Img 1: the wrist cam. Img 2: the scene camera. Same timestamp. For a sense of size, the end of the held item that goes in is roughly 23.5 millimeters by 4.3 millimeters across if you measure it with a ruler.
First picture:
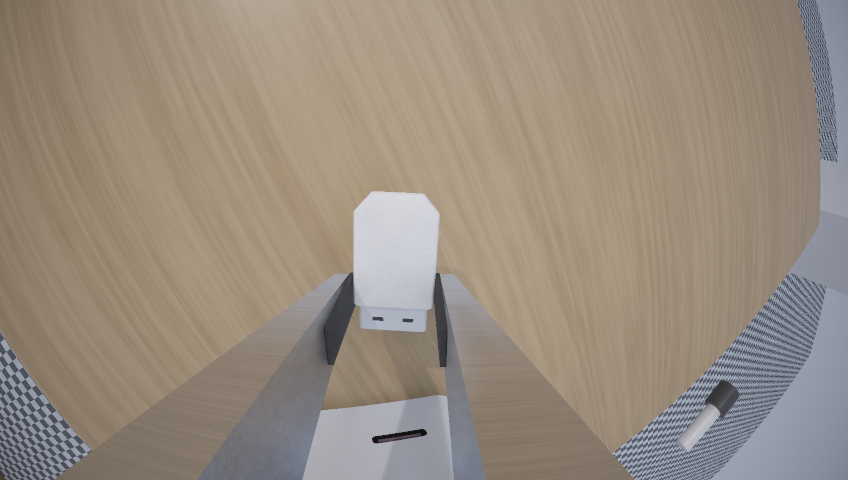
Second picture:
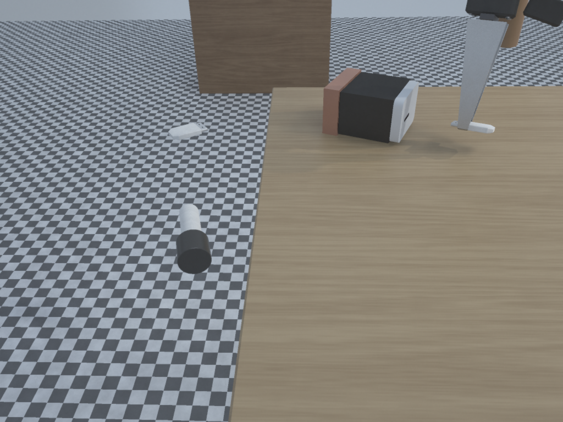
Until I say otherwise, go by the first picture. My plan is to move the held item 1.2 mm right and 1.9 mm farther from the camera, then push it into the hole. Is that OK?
Not yet. Tilt the held item's rear end 2.9 degrees left, pivoting on its tip. Twist it 15.0 degrees counterclockwise, as seen from its rear end. Then make that move, and slide it straight in.

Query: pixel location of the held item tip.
(392,328)

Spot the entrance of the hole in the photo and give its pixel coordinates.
(399,436)

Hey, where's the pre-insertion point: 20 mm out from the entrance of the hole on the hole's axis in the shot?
(398,401)

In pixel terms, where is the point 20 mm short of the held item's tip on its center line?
(394,275)

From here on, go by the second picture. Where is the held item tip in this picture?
(452,123)

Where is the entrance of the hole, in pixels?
(406,117)

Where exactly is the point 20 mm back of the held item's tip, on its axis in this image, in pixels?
(469,126)

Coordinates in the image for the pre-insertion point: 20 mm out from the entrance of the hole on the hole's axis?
(422,119)

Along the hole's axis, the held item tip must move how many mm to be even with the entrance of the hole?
55.7 mm

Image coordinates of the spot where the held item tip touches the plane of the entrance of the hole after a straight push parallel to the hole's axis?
(407,115)

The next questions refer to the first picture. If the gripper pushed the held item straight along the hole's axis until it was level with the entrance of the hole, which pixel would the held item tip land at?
(396,439)

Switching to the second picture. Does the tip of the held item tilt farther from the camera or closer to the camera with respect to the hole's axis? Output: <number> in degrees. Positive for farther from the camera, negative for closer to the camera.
3.0
